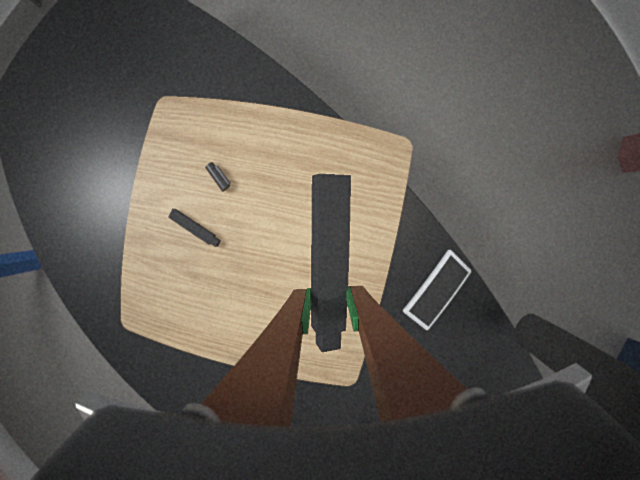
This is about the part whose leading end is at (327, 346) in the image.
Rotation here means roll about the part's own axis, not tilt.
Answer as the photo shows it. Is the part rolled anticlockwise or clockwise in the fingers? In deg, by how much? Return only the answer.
anticlockwise, 20°
